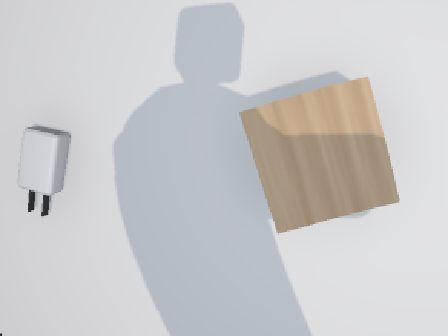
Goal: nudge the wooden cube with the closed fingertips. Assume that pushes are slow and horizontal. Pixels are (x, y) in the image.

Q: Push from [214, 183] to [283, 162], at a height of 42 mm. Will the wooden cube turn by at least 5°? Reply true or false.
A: false
